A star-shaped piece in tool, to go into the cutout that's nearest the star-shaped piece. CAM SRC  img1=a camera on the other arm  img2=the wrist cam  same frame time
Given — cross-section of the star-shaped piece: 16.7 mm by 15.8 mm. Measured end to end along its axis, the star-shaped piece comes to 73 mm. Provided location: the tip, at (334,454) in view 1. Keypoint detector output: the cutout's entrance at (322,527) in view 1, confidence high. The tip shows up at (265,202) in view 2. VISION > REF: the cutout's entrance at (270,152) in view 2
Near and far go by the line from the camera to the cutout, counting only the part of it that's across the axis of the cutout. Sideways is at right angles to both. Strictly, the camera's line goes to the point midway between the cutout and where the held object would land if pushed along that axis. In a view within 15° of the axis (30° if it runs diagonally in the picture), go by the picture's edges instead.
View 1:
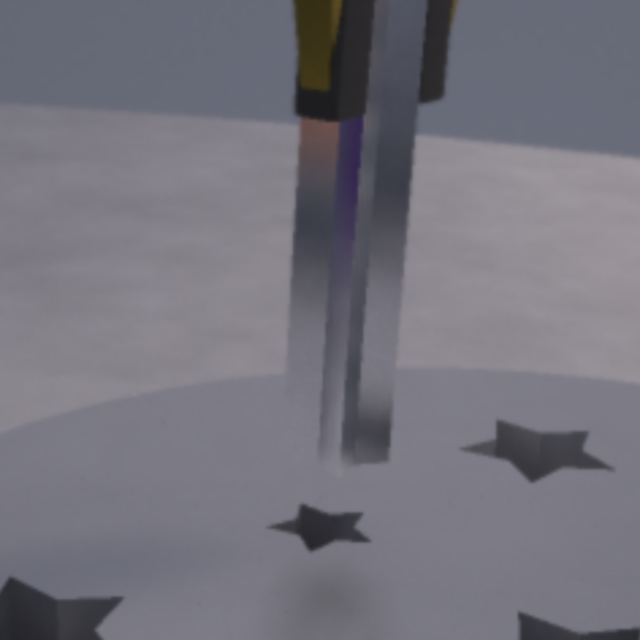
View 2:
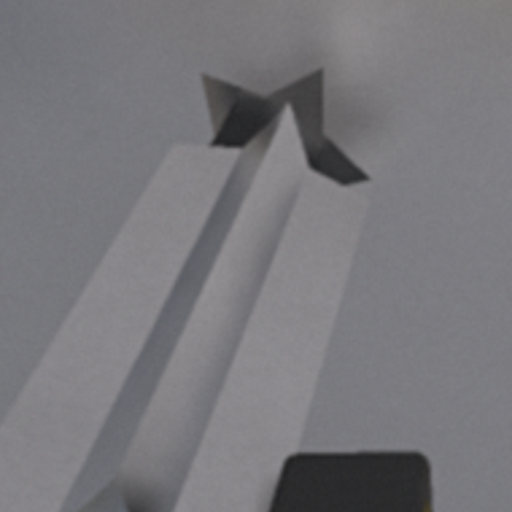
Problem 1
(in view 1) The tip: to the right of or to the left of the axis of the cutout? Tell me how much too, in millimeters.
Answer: right, 1.1 mm
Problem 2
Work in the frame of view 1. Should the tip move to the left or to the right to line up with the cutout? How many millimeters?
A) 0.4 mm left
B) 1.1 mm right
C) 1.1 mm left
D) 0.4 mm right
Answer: C
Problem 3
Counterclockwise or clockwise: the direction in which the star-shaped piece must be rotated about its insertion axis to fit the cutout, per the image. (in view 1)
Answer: clockwise
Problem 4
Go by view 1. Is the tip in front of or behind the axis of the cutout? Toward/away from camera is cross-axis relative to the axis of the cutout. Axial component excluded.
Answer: behind
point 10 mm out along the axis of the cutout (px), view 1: (326,470)
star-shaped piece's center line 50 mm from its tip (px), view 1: (355,138)
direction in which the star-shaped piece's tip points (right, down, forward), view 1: [-0.10, 0.93, 0.35]
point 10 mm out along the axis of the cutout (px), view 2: (255,185)
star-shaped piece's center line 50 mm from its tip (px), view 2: (159,444)
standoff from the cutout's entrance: 12.5 mm
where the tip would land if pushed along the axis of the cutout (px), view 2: (283,159)
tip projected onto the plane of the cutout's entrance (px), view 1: (329,525)
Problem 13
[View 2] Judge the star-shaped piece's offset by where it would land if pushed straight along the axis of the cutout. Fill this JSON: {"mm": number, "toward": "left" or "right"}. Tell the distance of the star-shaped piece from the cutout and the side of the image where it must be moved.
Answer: {"mm": 1.3, "toward": "left"}
